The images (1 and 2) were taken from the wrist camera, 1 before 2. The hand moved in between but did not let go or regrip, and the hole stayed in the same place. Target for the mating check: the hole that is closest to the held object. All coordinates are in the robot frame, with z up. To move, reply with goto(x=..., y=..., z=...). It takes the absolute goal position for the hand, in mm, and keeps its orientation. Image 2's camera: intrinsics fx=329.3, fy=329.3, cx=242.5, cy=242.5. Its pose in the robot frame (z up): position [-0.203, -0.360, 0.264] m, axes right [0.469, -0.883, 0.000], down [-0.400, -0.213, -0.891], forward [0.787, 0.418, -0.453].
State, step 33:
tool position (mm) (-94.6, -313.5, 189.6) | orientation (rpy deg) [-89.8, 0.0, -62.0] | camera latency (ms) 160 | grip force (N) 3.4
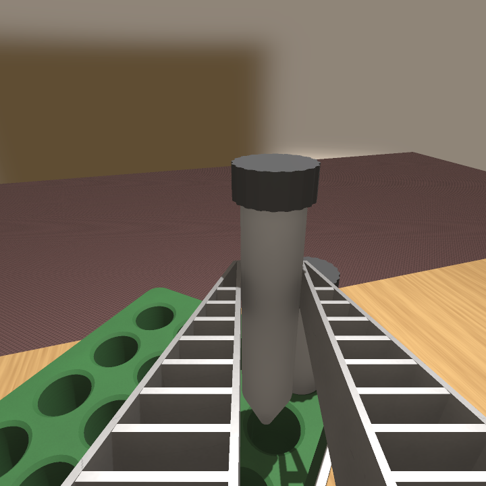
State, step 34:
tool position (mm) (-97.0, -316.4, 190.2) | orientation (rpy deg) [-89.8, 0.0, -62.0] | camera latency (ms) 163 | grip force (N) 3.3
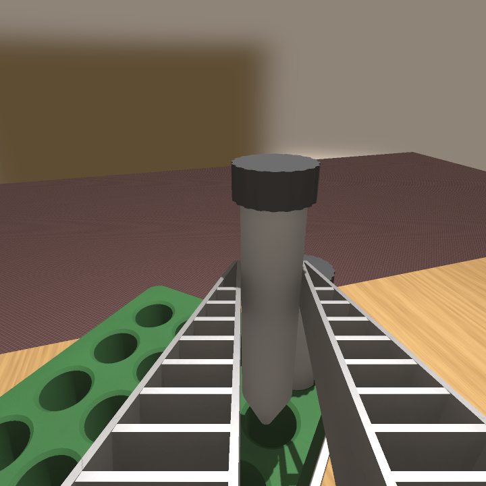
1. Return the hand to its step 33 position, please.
goto(x=-94.6, y=-313.5, z=189.6)
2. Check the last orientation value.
[-89.8, 0.0, -62.0]
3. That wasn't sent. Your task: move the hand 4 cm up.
goto(x=-97.0, y=-316.4, z=230.2)
